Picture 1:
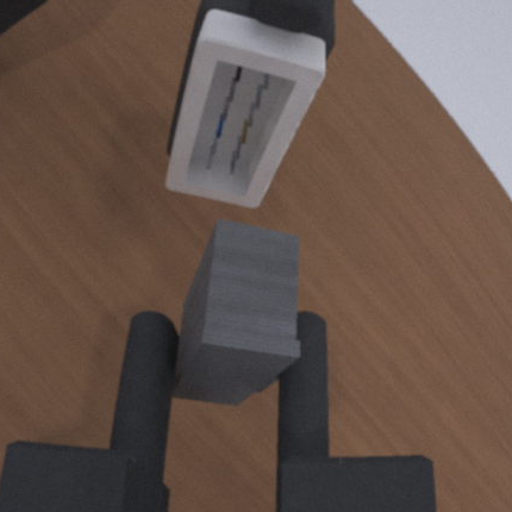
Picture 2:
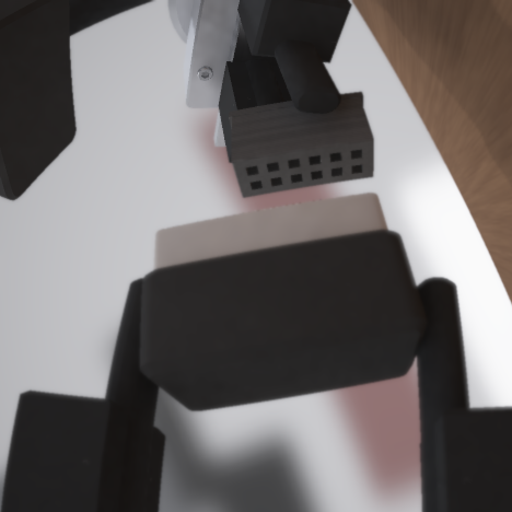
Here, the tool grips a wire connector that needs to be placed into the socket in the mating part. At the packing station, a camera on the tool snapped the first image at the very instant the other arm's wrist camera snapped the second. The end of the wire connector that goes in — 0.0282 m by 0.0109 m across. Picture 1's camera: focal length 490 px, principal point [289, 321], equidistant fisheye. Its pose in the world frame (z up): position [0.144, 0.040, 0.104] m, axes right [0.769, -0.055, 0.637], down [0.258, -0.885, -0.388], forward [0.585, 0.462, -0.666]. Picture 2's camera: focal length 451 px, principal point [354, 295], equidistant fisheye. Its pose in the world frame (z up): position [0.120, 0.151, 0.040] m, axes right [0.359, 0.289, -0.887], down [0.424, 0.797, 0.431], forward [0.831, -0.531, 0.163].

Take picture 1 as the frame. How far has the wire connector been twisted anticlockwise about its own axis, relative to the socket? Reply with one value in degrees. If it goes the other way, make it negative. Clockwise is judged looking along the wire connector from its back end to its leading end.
-1

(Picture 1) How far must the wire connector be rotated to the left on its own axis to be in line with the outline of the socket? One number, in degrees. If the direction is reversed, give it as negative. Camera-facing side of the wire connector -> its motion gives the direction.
1

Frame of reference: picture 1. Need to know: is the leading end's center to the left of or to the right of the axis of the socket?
Right

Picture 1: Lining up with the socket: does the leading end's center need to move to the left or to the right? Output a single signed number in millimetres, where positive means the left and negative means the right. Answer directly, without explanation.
3

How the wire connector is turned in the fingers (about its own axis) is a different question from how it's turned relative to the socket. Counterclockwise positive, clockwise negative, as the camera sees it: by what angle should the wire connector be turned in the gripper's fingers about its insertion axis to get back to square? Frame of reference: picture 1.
21°

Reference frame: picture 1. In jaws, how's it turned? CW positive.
+21°

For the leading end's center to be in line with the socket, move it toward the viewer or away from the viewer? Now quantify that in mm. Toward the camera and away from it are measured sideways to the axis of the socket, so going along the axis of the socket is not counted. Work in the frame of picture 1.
Toward, 8 mm

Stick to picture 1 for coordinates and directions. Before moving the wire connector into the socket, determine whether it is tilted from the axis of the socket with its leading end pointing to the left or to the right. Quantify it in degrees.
Left, 1 degree

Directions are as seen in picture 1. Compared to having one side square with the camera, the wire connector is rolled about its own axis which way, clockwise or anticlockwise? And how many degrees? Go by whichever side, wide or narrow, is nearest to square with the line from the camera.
Clockwise, 11 degrees
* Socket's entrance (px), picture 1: [232, 137]
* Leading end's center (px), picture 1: [232, 273]
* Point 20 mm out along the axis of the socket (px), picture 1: [215, 241]
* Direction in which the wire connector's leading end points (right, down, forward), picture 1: [0.04, -0.93, 0.38]
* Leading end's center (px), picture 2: [305, 169]
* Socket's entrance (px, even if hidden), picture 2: [272, 242]
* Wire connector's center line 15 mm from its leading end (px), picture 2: [298, 125]
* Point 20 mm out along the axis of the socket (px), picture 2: [263, 160]
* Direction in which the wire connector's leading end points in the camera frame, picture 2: [0.17, 0.85, -0.50]
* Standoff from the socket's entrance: 20 mm
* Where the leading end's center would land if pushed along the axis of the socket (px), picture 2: [320, 248]
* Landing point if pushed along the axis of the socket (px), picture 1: [245, 173]

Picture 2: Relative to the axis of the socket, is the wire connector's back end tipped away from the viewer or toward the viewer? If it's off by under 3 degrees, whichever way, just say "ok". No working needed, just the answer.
ok
